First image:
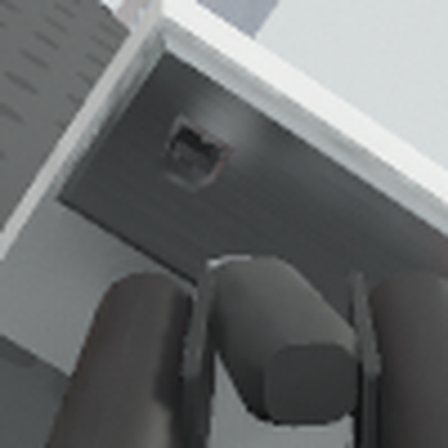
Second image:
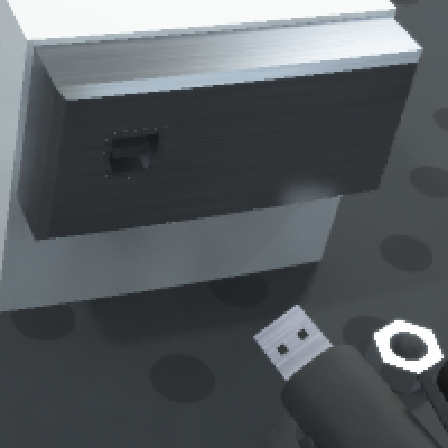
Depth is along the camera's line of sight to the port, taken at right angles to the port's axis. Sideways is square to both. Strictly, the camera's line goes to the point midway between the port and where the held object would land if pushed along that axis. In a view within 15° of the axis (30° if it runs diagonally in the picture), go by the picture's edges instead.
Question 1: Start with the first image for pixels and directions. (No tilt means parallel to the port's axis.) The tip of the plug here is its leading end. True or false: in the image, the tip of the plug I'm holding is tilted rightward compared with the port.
False
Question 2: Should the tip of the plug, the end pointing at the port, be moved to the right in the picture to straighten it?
Yes
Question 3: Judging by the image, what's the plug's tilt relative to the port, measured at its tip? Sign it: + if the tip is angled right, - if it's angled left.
-5°
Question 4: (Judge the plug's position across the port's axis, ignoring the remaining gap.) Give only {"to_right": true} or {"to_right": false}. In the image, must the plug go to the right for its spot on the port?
{"to_right": false}
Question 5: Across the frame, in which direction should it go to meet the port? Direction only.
left
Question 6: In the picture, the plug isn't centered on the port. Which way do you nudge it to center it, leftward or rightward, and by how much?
Leftward, 6 mm
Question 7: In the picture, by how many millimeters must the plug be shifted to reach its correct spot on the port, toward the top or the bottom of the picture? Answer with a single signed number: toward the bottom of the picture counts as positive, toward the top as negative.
-8 mm
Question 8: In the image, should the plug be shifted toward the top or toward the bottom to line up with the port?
Toward the top
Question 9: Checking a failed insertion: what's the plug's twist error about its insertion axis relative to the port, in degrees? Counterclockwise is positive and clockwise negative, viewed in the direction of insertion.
35°
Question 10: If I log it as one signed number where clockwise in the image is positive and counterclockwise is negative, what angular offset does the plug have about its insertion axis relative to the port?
-35°
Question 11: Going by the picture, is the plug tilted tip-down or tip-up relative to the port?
tip-down
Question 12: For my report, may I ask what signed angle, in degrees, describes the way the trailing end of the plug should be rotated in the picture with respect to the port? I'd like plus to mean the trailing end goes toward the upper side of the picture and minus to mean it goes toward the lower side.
-8°
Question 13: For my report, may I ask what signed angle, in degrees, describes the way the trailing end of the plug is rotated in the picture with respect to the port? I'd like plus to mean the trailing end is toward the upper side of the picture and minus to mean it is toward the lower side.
+8°
